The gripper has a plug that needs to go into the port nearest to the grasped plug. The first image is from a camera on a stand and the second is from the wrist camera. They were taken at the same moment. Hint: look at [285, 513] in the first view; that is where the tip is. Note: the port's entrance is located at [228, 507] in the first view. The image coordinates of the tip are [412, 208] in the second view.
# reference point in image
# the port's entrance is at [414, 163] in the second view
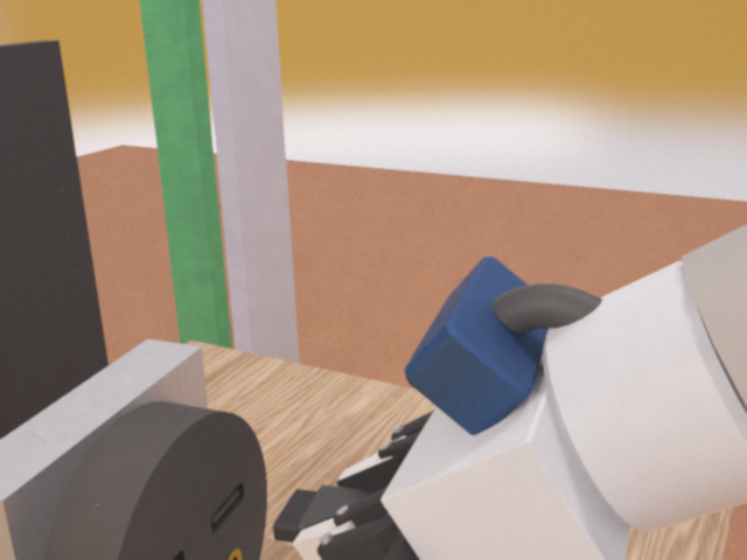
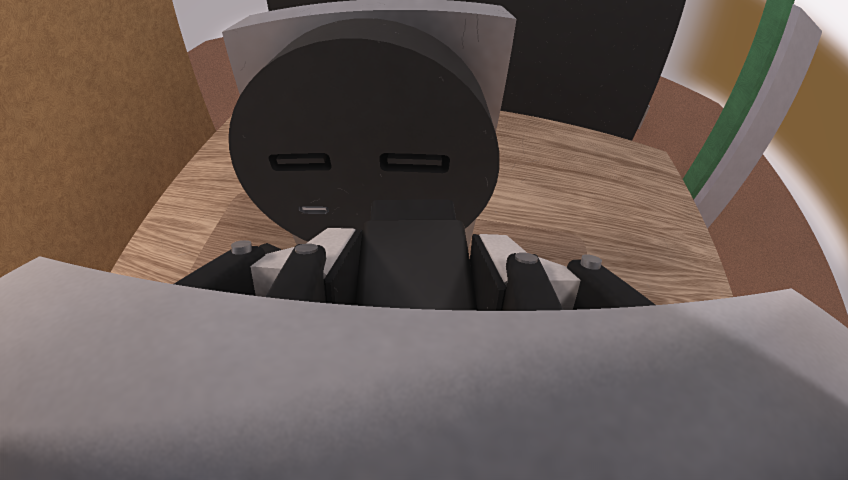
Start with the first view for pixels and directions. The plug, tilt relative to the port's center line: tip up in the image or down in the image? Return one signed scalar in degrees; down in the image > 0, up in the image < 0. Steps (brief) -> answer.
Tip at [285, 513]
10 mm back along its center line: [310, 516]
If it were straight, that would be at [309, 518]
The difference has a component of 2.0 px up in the image
At about 2.76 px/mm, that's 2.0 / 2.76 = 0.7 mm
Its rear end leans asin(0.7 / 10) = 4° that way, so its tip points down in the image
=> 4
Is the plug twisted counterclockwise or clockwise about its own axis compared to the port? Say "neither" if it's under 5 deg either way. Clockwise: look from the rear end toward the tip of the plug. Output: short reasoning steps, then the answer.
Across its tip, its midline runs from [284, 505] to [286, 522]
Matched to the port, that would run from [284, 505] to [286, 522]
So it's rolled about 0°
=> neither
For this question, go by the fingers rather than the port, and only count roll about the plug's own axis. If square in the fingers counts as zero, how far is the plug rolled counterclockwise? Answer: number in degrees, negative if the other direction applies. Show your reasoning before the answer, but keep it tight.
Across its tip, its midline runs from [284, 505] to [286, 522]
Square in the fingers, that would run from [284, 505] to [286, 522]
So it's rolled about 0°
=> 0
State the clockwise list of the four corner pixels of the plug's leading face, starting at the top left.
[296, 486], [298, 503], [274, 542], [271, 524]
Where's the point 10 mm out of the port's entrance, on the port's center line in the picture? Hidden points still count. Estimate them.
[250, 511]
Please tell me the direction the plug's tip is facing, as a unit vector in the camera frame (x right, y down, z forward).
[-0.96, -0.04, 0.29]
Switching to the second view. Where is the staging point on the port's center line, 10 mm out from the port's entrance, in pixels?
[413, 181]
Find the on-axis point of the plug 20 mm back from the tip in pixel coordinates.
[414, 262]
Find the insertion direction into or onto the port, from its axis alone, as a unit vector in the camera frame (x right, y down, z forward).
[0.05, -0.79, 0.62]
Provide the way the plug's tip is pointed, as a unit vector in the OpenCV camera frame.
[-0.01, -0.76, 0.65]
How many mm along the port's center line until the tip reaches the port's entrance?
25.1 mm
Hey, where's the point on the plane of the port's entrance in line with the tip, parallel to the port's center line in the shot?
[415, 158]
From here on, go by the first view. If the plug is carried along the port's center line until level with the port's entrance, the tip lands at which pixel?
[227, 501]
